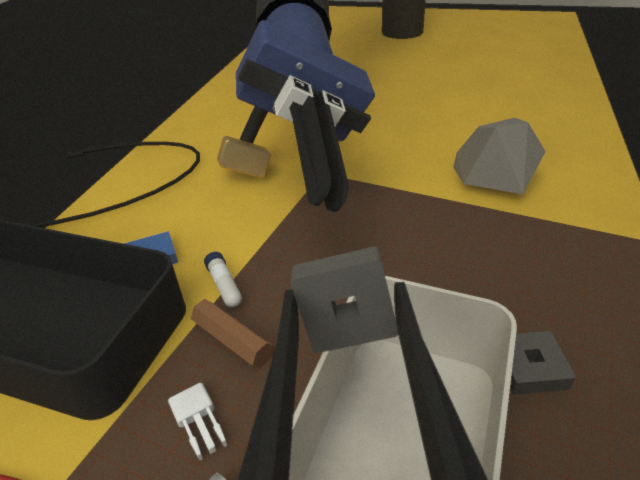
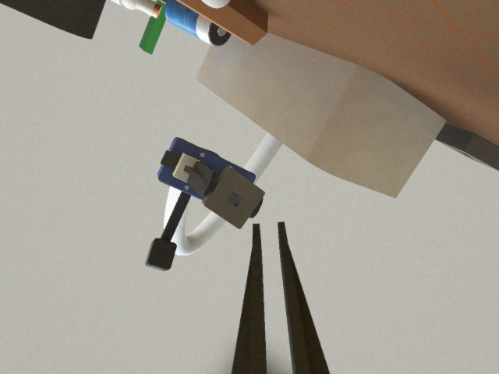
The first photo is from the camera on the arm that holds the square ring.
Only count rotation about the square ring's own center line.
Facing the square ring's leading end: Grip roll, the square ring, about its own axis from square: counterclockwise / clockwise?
clockwise
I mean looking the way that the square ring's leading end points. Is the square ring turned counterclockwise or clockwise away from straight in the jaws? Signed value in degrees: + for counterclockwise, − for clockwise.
10
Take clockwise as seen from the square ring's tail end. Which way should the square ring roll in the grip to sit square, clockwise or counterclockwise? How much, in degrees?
clockwise, 10°
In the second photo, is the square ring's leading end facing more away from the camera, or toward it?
toward
